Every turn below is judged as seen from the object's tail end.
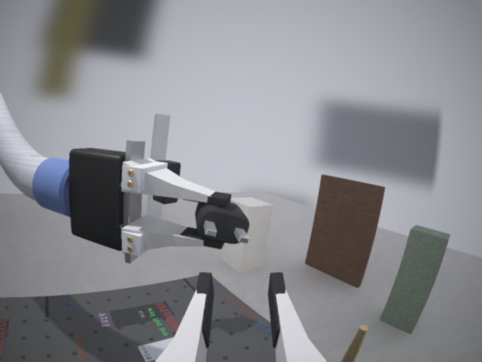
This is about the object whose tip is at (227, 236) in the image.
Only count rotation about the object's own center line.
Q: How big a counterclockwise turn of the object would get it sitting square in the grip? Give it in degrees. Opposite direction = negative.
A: -11
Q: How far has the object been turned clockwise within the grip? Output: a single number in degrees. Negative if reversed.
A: -11
